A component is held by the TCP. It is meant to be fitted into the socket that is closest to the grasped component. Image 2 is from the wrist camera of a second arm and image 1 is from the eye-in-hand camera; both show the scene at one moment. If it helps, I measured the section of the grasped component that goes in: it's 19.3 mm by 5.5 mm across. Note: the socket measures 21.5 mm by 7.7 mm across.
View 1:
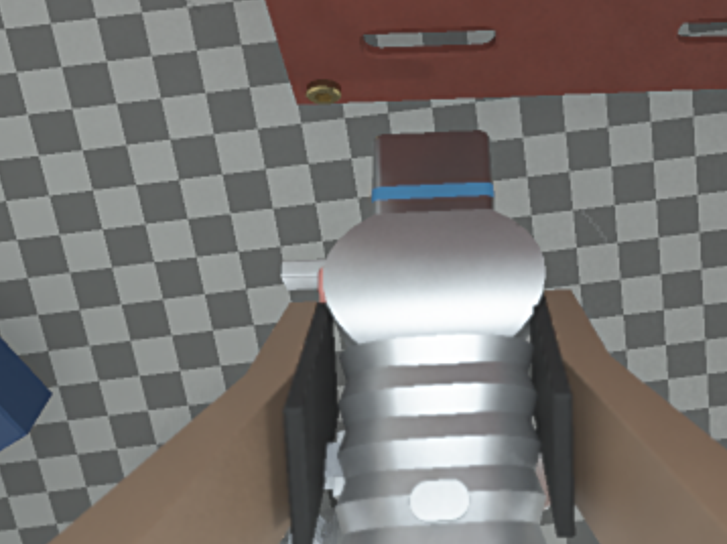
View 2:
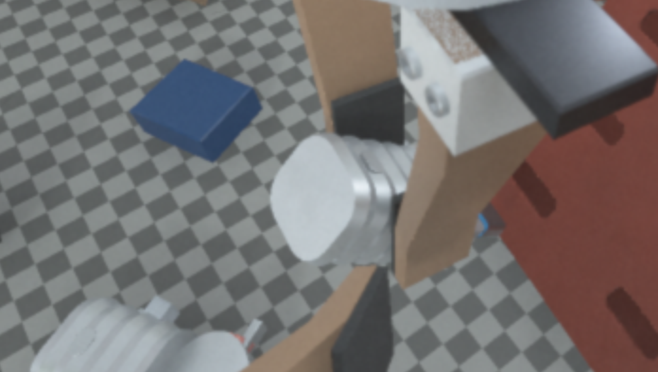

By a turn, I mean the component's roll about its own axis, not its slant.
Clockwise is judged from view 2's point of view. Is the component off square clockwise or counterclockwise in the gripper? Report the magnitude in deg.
0 degrees
